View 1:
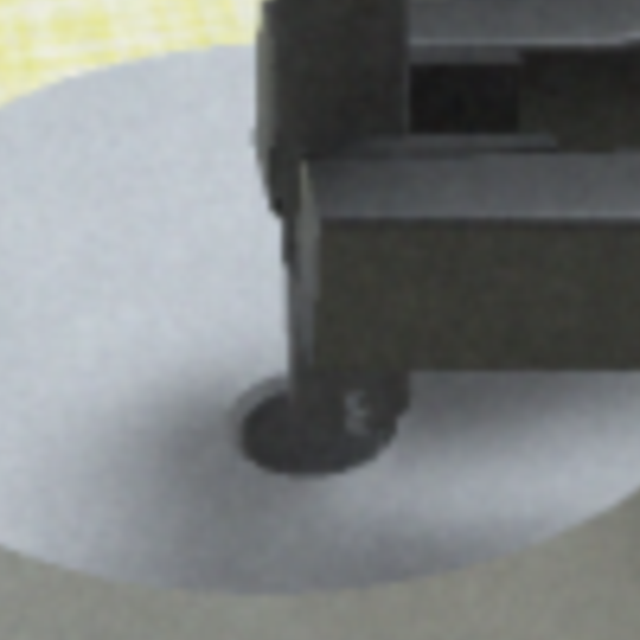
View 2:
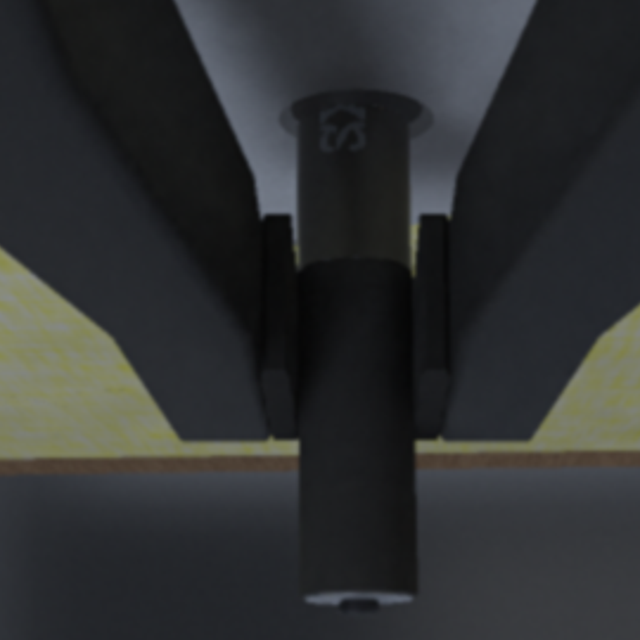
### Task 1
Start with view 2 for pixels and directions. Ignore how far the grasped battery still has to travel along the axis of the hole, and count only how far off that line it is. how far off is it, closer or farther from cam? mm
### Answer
closer, 3.5 mm
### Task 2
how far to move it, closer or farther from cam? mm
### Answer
farther, 3.5 mm
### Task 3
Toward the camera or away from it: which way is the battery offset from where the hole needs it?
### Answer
Toward
